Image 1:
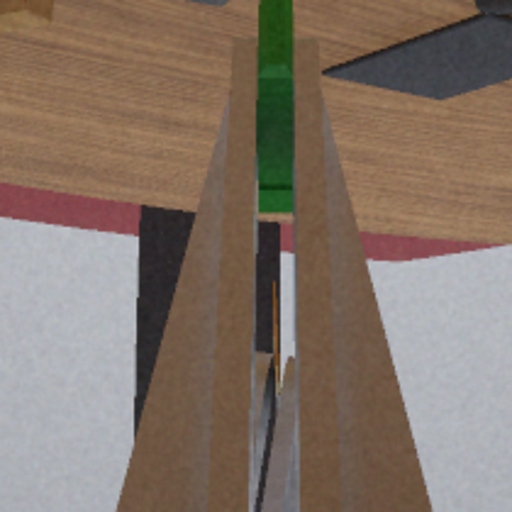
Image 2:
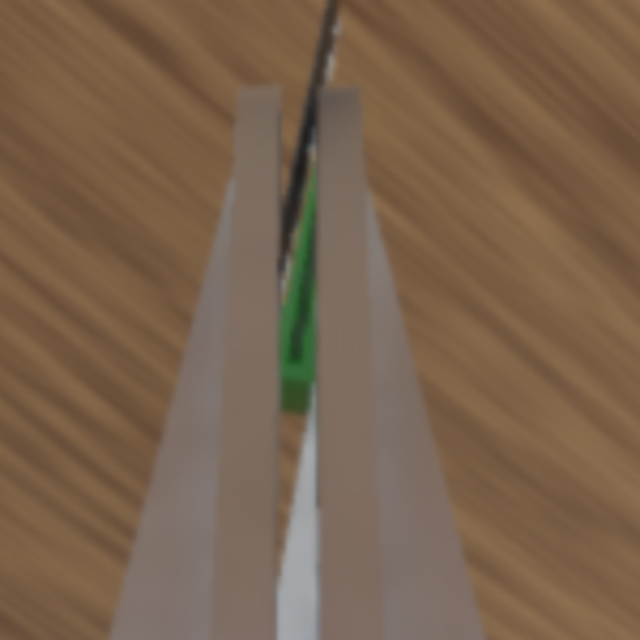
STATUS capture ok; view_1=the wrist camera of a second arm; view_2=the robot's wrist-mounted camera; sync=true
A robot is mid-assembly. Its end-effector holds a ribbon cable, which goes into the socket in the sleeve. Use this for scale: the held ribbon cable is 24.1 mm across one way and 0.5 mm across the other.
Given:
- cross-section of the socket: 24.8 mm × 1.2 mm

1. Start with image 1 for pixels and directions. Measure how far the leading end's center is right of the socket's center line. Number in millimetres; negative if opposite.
+0.2

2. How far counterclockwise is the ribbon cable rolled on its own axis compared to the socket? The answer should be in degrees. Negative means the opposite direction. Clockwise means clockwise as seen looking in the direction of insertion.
-2

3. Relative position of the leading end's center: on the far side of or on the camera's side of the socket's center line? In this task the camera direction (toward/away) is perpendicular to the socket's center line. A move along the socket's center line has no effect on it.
Camera's side

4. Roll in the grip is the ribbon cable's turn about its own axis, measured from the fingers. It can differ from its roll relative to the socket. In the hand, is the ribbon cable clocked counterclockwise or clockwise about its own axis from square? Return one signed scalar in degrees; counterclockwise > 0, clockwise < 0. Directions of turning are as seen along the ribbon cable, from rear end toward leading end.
-11
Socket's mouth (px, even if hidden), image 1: (275, 148)
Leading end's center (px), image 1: (276, 330)
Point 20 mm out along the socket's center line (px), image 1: (275, 232)
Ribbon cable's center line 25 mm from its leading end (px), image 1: (275, 402)
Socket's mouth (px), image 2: (312, 257)
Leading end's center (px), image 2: (308, 177)
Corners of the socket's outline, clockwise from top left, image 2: (324, 153), (335, 155), (299, 363), (288, 361)
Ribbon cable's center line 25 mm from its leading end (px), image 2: (309, 91)
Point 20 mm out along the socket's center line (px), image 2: (313, 213)
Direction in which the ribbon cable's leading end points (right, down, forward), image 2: [-0.01, 0.43, 0.91]
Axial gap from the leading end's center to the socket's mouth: 44.3 mm
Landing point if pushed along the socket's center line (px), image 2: (305, 282)
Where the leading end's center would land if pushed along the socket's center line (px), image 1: (276, 161)

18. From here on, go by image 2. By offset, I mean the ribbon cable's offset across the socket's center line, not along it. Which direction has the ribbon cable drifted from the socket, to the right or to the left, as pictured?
It has drifted to the left.

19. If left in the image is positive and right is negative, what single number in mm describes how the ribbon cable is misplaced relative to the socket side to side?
+0.7 mm
